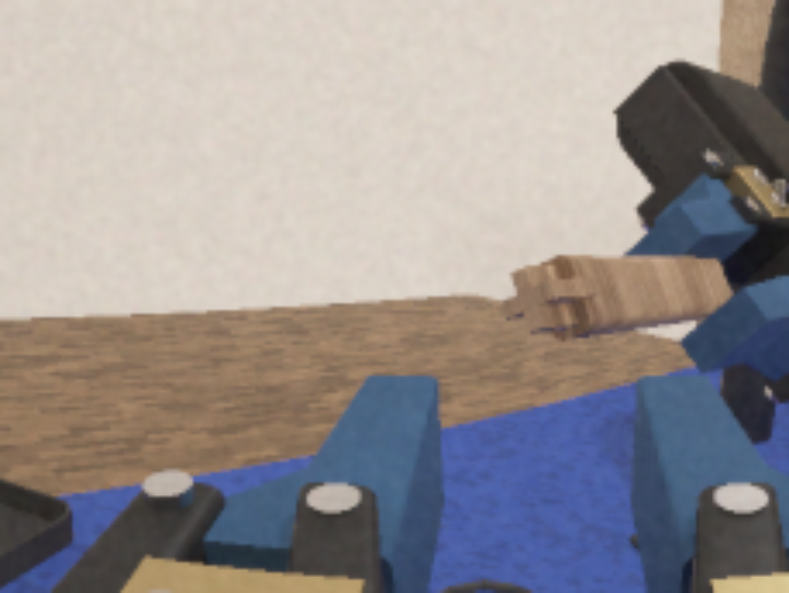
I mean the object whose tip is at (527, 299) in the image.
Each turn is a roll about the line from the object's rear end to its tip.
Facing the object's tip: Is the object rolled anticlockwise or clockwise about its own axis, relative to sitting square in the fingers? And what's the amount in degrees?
16 degrees clockwise
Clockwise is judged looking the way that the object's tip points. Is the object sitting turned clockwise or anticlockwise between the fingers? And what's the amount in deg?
16 degrees anticlockwise
